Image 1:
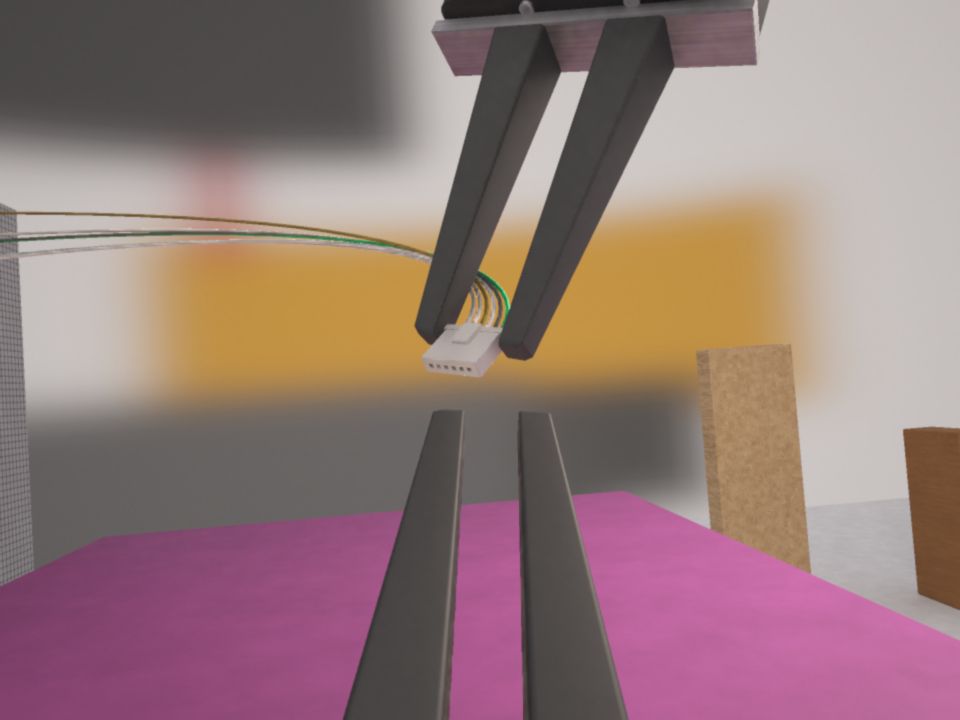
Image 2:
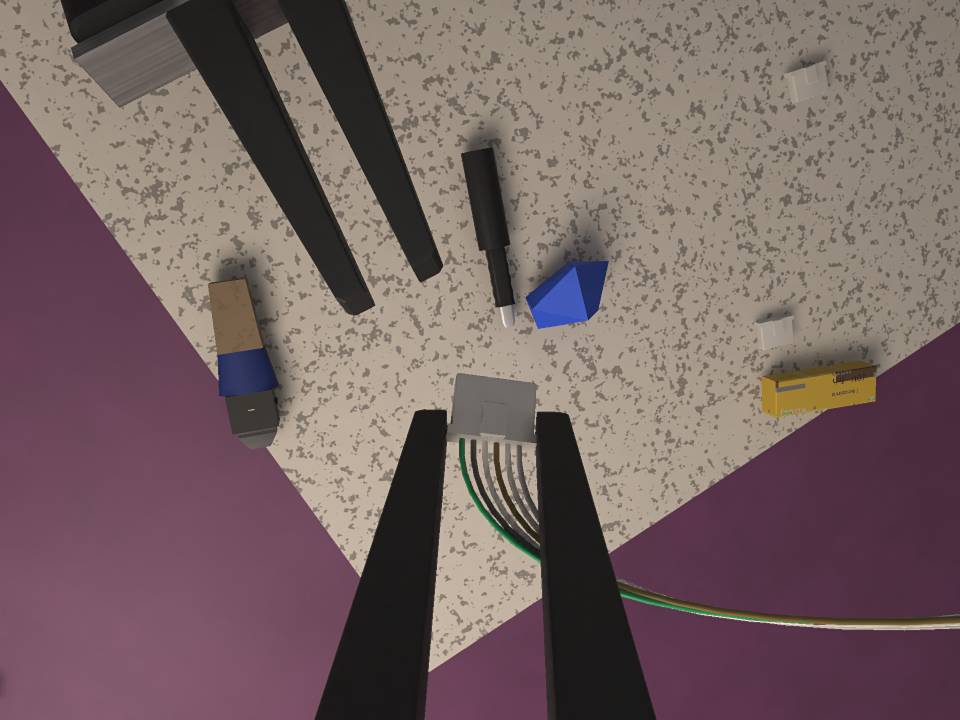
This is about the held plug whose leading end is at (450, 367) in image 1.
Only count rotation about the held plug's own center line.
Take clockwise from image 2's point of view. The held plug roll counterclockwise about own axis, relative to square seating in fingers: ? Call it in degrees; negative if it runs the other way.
-8

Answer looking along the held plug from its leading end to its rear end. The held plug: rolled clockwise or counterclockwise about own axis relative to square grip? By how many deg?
Counterclockwise, 8°

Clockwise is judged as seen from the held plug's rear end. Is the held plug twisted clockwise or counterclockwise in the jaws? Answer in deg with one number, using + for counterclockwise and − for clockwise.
-8

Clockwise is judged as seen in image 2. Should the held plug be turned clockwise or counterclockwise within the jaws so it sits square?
Counterclockwise
